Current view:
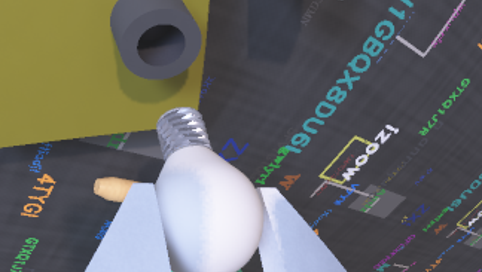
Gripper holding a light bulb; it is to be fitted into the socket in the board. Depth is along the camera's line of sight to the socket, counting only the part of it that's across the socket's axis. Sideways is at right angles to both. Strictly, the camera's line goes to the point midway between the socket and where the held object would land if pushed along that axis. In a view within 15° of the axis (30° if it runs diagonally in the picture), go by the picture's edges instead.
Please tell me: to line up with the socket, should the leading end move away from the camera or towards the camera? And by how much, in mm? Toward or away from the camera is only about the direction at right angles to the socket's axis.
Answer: 16 mm towards
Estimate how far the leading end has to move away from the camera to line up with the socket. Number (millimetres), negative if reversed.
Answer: -16
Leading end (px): (178, 121)
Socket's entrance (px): (161, 45)
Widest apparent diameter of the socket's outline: 49 px
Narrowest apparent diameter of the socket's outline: 41 px
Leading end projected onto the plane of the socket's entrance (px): (165, 89)
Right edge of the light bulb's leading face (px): (200, 114)
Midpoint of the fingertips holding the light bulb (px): (203, 191)
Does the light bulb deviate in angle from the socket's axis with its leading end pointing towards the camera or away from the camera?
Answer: Towards
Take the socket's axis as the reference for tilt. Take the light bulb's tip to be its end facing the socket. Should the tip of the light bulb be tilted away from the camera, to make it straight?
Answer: Yes
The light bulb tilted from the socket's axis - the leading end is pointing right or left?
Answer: Right
